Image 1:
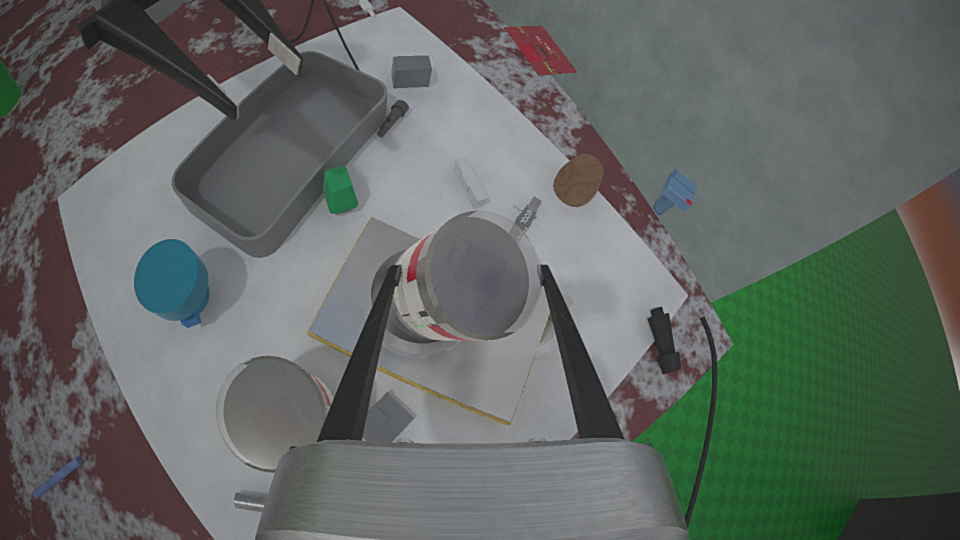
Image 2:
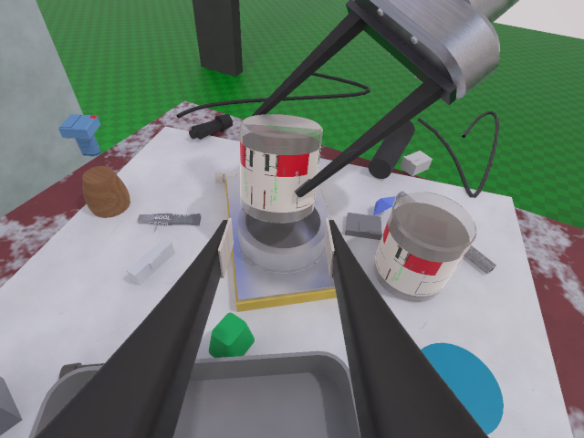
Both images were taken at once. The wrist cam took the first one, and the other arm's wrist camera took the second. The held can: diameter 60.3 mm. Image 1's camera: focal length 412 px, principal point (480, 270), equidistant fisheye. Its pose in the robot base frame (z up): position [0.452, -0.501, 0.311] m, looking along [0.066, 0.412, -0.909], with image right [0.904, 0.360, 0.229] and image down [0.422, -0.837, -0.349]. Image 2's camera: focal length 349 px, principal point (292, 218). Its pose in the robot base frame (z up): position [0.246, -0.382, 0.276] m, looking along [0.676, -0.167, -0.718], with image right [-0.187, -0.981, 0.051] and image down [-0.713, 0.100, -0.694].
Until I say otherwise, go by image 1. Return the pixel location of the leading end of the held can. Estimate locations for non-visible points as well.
(437, 289)

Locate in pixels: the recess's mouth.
(421, 293)

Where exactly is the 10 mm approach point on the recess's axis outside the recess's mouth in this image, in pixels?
(422, 288)

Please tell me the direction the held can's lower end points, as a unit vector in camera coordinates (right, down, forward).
[-0.44, 0.15, 0.88]

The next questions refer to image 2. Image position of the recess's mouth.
(283, 219)

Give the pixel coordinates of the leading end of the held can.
(277, 205)

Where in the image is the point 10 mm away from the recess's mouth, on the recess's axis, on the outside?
(283, 210)

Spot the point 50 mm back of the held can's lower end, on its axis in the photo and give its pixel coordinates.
(280, 146)

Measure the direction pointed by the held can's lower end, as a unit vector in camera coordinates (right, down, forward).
[-0.07, 0.87, 0.49]

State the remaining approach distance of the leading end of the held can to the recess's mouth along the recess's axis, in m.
0.0082 m

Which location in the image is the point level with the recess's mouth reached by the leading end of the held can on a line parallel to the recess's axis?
(276, 212)

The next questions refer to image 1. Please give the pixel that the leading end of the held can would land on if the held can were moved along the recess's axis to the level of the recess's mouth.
(435, 293)

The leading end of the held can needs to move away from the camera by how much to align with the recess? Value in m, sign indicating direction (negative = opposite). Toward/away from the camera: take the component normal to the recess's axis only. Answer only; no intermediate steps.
-0.0034

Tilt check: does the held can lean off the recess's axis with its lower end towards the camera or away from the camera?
Away

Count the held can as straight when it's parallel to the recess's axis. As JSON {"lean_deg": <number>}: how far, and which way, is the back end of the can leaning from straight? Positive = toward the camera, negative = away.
{"lean_deg": 5.8}

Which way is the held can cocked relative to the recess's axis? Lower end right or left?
Left
